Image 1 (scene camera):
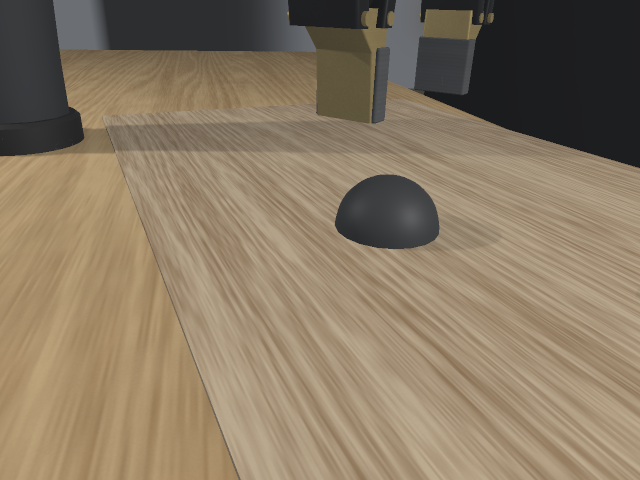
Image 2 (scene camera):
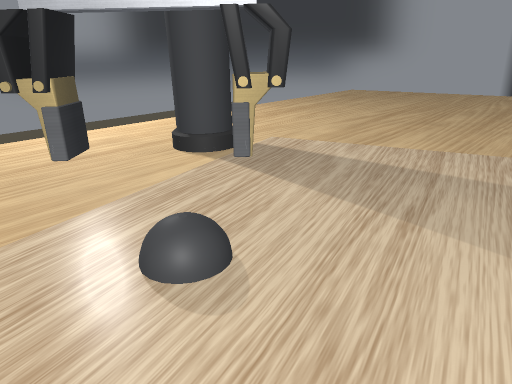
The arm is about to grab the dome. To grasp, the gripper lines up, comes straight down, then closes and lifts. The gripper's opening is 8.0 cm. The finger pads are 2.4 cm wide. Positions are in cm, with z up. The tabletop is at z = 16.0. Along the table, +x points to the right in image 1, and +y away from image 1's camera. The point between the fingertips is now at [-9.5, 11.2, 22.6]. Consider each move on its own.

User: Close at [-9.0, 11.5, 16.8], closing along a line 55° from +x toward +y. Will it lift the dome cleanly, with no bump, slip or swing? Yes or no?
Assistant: Yes

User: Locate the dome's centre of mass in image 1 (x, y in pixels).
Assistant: [388, 208]

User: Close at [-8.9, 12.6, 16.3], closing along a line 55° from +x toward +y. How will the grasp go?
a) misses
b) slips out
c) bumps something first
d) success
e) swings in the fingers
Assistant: d
